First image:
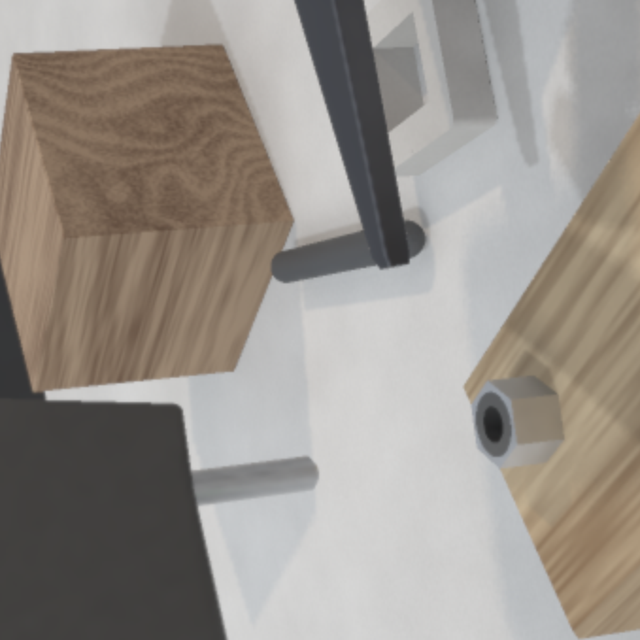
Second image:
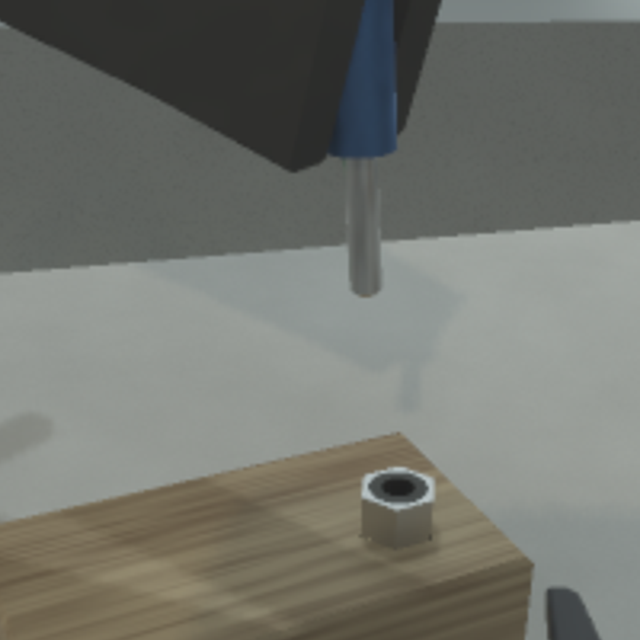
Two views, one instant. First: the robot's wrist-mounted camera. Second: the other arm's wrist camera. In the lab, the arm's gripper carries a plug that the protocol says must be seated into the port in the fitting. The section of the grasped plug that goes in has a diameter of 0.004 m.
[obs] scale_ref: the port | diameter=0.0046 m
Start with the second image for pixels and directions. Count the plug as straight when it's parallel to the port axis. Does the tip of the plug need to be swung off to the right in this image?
No.
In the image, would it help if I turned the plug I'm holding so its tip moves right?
No
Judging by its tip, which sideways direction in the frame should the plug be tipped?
Left
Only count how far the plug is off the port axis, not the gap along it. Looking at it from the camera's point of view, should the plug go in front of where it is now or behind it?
front
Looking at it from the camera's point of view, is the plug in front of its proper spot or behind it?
behind
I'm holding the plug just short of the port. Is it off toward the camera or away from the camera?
It's off away from the camera.
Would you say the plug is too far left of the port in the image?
Yes
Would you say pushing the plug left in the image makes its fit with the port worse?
Yes
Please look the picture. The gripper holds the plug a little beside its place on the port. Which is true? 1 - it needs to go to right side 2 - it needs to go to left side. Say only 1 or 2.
1
